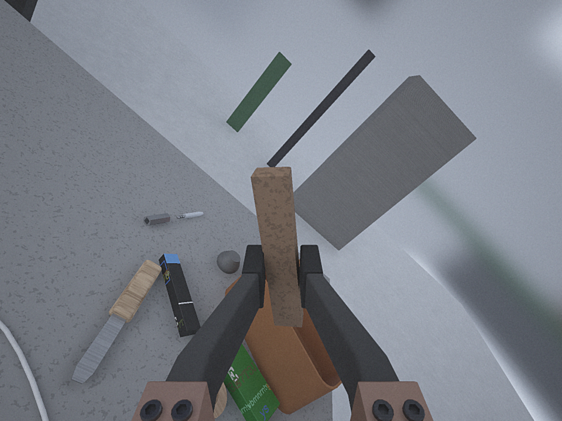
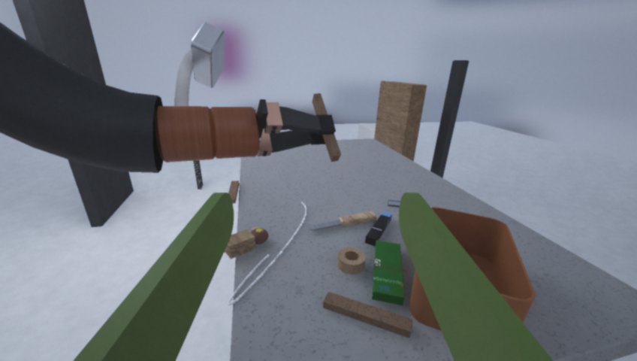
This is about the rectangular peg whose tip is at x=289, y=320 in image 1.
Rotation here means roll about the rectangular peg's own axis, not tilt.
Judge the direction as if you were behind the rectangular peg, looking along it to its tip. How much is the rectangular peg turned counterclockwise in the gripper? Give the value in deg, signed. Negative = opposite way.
-9

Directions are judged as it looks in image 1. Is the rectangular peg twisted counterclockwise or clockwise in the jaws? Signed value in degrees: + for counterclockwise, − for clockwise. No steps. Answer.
-9

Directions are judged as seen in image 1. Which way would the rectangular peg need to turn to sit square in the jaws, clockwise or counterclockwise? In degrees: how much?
9° counterclockwise

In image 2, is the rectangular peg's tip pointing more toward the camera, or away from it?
toward
